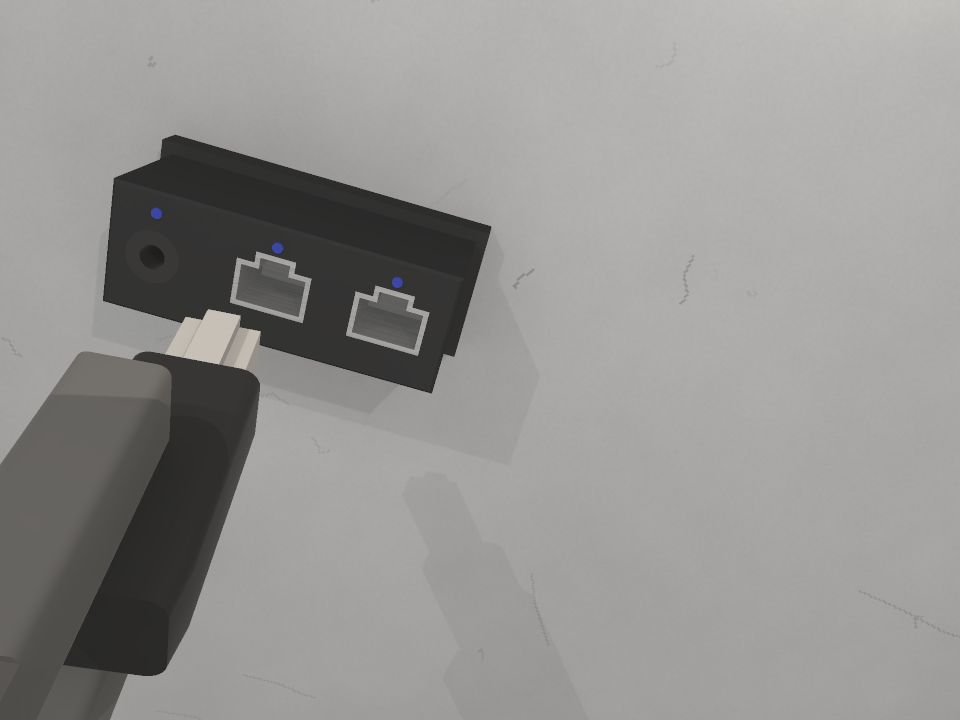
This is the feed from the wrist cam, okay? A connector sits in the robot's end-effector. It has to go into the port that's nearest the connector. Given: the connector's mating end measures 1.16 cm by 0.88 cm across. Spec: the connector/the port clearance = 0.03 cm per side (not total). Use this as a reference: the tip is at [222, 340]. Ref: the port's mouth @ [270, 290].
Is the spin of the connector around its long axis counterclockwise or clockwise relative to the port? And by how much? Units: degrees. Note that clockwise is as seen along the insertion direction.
counterclockwise, 1°
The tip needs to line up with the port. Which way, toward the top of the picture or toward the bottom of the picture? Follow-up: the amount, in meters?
up, 0.0001 m
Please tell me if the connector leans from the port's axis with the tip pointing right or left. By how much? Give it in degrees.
left, 4°
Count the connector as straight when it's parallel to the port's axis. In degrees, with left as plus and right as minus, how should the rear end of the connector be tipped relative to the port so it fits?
+4°
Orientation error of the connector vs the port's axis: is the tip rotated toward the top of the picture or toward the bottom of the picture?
up
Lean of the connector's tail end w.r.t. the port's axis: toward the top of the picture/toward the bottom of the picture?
down
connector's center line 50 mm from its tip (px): [106, 592]
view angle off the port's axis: 26°
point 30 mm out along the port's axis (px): [209, 353]
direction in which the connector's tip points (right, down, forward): [0.00, -0.57, 0.82]
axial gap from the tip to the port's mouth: 0.0243 m
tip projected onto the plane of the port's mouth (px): [269, 291]
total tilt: 12°
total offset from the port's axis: 0.0002 m
